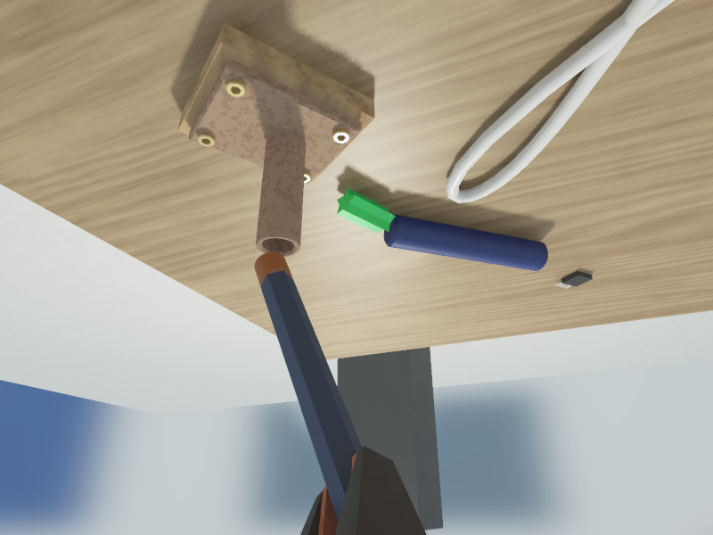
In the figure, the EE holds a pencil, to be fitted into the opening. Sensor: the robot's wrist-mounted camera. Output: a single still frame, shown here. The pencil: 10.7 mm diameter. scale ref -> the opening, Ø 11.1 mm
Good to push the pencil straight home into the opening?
Not yet. Tilt the pencil's tail end 16° left and 25° away from the camera, pivoting on its leading end. Shift the pencil 2 mm right and 1 mm away from the camera. Then slide it straight in.
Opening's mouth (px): [278, 247]
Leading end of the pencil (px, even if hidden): [269, 262]
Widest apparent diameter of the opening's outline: 33 px
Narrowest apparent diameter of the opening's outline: 15 px
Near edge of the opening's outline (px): [278, 239]
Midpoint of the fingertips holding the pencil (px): [353, 476]
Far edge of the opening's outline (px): [277, 254]
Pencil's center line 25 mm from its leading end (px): [288, 313]
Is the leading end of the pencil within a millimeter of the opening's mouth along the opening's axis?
No
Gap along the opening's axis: 7 mm
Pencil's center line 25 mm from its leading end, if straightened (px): [263, 333]
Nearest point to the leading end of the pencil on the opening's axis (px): [276, 265]
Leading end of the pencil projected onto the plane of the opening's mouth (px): [271, 244]
